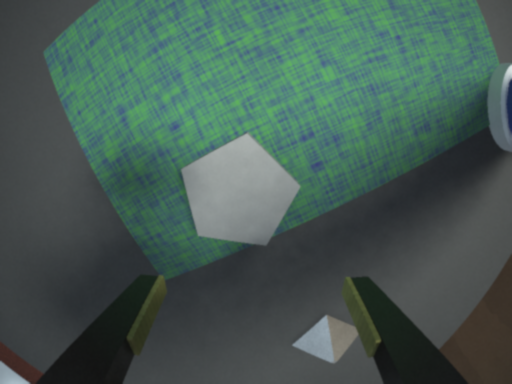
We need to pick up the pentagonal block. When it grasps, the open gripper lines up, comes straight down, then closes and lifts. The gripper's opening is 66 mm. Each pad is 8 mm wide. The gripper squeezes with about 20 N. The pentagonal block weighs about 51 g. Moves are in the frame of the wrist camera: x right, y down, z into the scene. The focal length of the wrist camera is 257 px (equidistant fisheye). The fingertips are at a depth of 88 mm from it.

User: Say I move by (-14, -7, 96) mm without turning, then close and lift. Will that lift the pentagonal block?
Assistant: Yes

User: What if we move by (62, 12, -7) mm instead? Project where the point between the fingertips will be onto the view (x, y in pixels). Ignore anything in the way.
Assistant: (411, 310)

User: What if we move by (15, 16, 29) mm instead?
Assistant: (286, 296)
